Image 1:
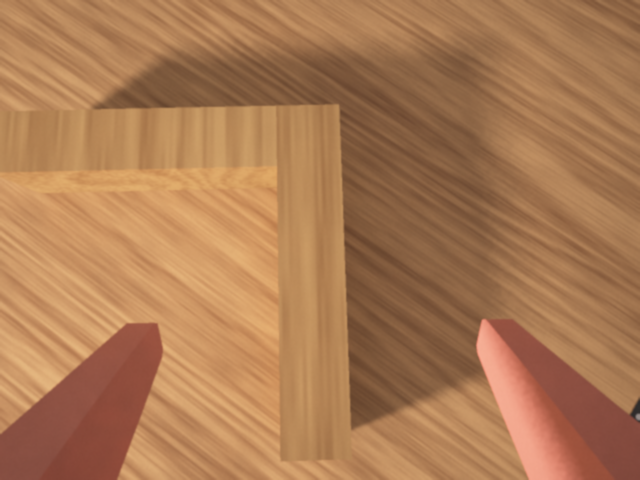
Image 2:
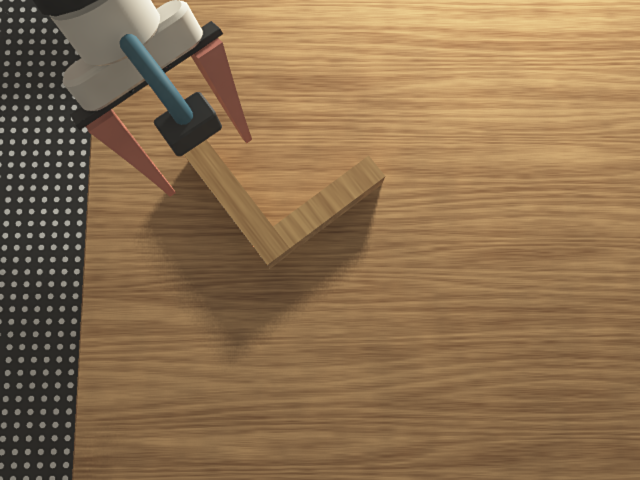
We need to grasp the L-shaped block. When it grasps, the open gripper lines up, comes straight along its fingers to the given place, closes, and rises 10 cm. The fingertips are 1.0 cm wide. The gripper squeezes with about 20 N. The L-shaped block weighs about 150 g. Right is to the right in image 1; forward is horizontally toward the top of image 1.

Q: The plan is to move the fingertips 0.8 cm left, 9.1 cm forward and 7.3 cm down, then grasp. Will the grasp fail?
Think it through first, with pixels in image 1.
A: Open fingertips: [214, 116] and [387, 116]
Their height above the table: 2.9 cm
Way in: a finger hits the L-shaped block at [211, 129].
Answer: Yes
